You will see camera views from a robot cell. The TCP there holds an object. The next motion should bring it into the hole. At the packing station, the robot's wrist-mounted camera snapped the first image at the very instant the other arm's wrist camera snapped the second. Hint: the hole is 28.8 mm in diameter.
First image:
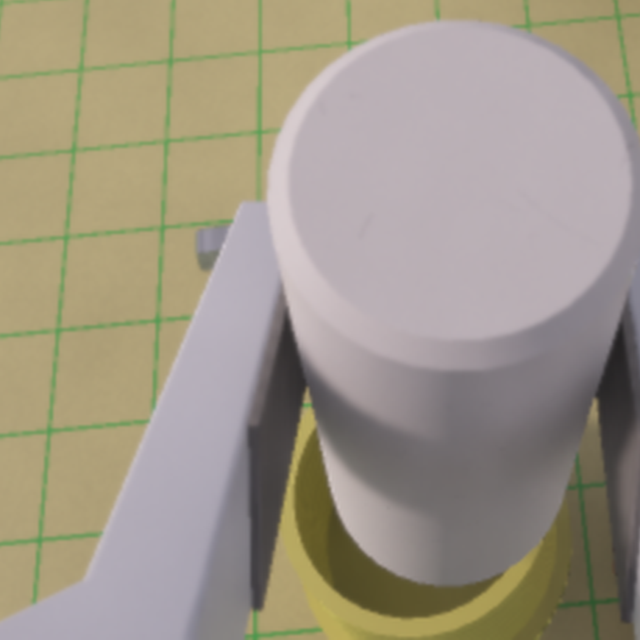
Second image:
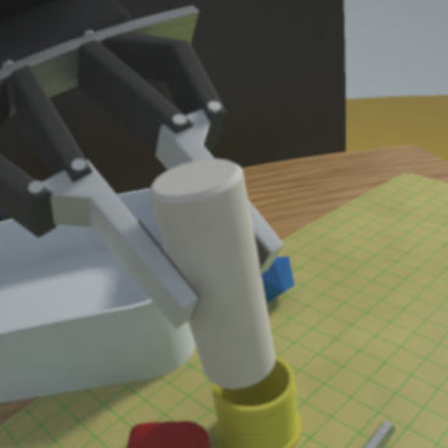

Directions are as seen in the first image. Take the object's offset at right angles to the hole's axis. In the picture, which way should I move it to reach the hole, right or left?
left
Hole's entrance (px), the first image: (414, 487)
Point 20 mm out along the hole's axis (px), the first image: (395, 440)
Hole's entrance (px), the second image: (252, 379)
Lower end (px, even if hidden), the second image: (239, 364)
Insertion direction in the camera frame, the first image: [0.05, 0.54, 0.84]
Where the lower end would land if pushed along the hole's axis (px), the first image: (456, 486)
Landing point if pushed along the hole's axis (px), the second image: (242, 386)
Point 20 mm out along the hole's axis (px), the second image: (247, 338)
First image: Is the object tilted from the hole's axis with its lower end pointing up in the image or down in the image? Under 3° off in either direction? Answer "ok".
ok
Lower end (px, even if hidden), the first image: (448, 462)
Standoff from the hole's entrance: 11.2 mm
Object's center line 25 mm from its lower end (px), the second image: (226, 311)
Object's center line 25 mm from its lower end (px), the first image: (451, 393)
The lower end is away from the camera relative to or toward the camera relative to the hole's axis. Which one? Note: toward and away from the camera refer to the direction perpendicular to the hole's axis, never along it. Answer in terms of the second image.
Toward
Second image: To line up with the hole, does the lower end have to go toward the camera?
No
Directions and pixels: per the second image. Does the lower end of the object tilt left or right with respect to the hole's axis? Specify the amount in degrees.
Right, 4°
